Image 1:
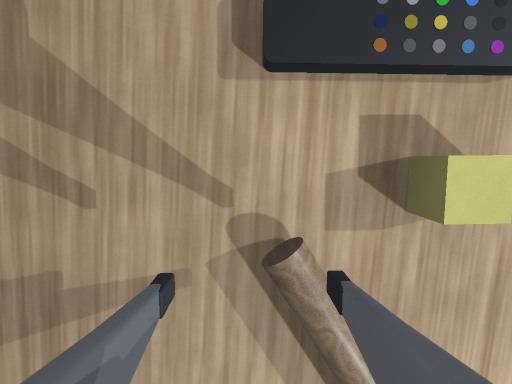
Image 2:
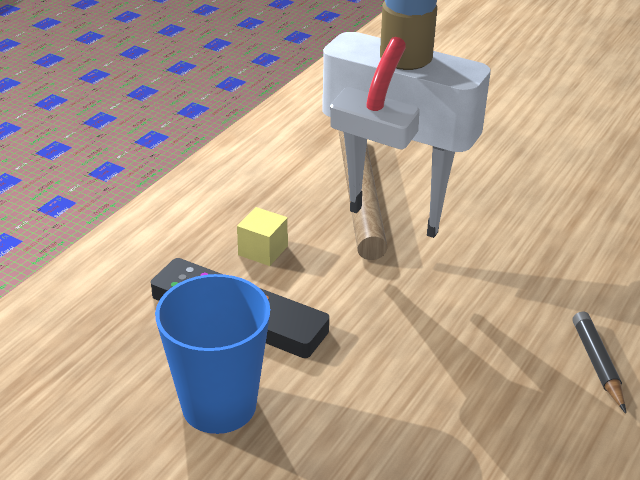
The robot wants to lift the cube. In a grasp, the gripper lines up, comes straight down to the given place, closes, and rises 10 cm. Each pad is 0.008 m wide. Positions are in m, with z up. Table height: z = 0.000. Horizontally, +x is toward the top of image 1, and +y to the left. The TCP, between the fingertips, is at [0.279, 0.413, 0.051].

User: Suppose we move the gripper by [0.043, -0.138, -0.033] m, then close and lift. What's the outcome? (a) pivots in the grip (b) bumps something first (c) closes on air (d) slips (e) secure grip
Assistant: b
